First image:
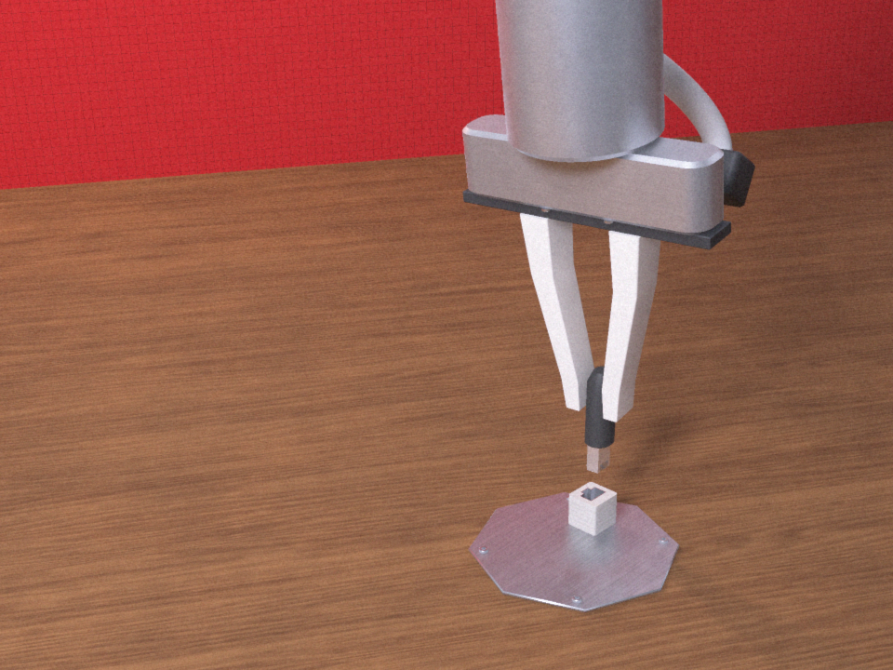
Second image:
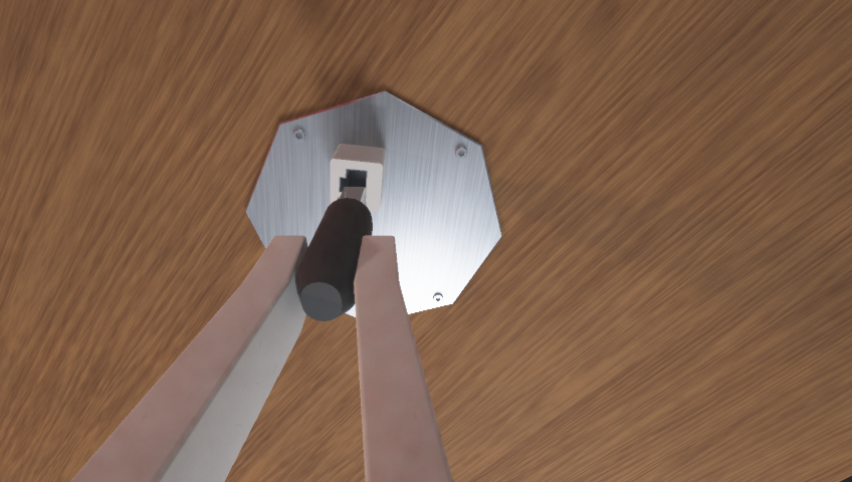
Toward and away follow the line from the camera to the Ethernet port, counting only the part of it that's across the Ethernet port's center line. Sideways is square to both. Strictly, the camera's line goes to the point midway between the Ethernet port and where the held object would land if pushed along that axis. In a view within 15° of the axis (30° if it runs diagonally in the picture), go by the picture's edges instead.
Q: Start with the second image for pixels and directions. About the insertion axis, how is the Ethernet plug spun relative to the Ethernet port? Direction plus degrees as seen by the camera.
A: CCW 6.6°
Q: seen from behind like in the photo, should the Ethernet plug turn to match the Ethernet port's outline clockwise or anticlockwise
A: clockwise
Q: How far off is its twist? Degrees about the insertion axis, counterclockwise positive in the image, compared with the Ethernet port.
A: +6.6
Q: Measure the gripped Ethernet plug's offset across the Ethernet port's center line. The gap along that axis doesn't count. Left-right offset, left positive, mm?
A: -2 mm
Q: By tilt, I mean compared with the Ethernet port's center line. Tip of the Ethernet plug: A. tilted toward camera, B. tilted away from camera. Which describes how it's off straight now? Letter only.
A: B
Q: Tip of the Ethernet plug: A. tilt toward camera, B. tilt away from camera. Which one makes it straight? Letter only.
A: A
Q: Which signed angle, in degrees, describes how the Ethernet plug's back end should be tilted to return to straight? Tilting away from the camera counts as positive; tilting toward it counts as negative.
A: +1.8°
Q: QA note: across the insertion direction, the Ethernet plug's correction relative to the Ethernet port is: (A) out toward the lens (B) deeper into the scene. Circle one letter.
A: B
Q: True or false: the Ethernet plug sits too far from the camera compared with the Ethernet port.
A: False
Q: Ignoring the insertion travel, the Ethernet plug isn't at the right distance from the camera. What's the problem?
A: It's too close to the camera.
